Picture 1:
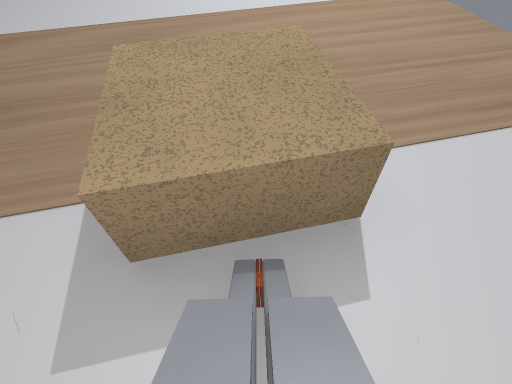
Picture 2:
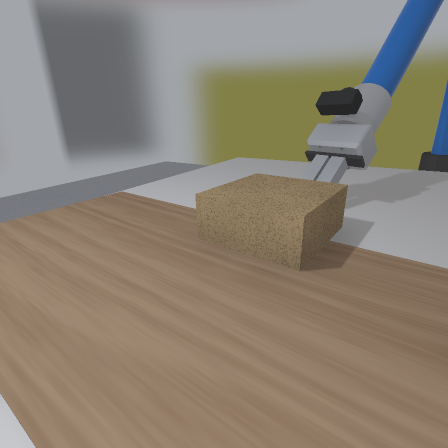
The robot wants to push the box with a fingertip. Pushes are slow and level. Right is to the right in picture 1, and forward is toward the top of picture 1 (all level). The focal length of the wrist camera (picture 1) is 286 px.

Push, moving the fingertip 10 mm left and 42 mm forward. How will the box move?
It slides along with almost no turn.

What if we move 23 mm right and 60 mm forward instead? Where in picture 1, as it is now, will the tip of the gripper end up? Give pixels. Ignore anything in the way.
[297, 174]

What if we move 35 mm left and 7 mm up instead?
[181, 261]

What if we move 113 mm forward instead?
[258, 120]
